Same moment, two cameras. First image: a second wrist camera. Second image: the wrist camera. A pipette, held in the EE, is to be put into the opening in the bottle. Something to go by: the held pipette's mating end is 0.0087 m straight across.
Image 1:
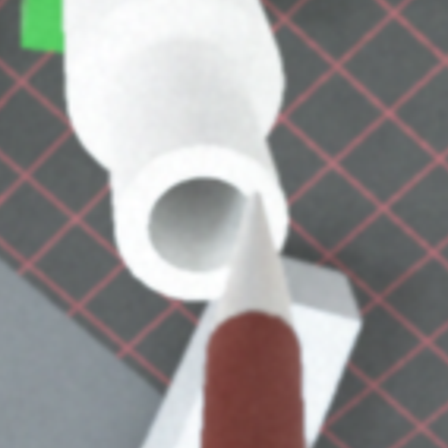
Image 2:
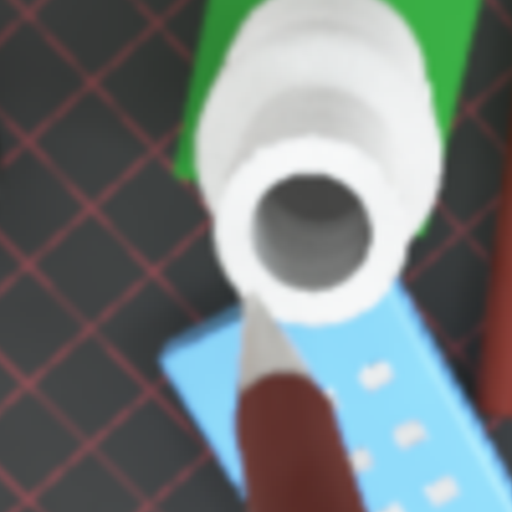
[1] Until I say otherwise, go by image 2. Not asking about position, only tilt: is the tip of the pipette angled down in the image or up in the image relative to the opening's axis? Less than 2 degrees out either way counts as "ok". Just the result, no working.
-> up
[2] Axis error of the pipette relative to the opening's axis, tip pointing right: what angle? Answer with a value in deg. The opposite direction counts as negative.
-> -5.9
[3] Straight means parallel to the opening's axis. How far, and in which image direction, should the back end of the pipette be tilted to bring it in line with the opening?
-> 5.9° to the left
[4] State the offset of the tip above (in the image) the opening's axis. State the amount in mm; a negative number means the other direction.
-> -5.6
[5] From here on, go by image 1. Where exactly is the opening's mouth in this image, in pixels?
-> (201, 225)
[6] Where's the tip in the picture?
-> (256, 196)
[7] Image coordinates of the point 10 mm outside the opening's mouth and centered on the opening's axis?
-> (207, 258)
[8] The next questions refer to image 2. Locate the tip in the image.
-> (252, 297)
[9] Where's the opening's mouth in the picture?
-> (311, 232)
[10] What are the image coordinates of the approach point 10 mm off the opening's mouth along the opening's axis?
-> (309, 250)
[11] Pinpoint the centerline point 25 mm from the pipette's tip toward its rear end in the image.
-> (269, 363)
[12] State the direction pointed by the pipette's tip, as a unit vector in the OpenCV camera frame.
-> [-0.23, -0.36, 0.90]
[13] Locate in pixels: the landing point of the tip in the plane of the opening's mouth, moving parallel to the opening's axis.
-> (255, 285)
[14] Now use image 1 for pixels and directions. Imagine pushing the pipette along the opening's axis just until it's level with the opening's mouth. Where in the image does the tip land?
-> (250, 177)
